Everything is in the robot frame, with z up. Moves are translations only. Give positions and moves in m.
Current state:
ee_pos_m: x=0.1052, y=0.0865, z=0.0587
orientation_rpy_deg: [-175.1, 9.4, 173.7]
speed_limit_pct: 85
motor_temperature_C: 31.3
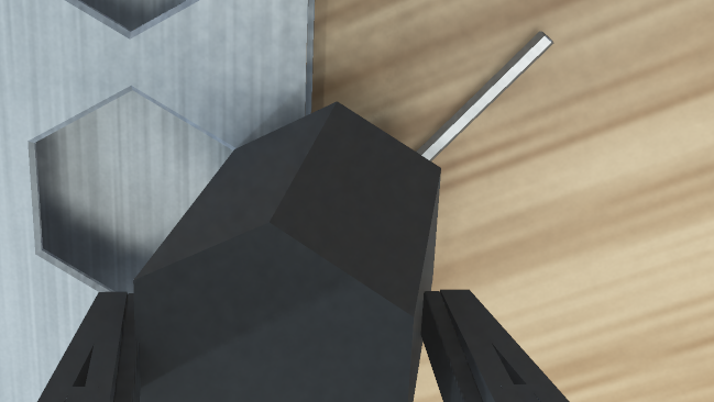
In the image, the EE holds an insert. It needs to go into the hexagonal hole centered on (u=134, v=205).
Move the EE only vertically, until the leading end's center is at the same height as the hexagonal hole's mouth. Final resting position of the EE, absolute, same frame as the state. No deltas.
x=0.1052, y=0.0865, z=0.0565
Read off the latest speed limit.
85%
